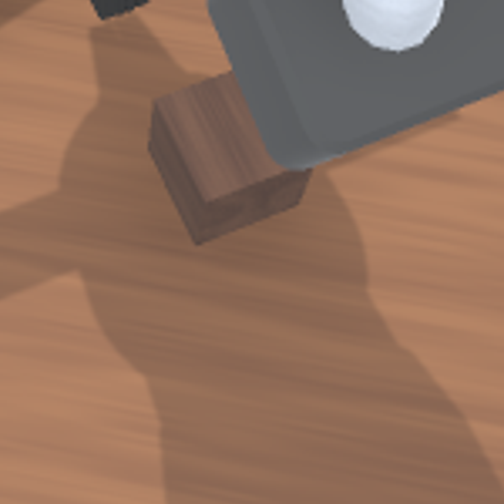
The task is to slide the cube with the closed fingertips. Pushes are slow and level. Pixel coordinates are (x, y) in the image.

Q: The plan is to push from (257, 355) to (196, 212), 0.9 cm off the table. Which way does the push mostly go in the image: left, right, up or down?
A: up

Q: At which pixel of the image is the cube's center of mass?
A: (228, 153)

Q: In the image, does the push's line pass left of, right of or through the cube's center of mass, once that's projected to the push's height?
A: Left of it

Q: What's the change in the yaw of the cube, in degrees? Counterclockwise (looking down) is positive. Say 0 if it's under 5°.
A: -18
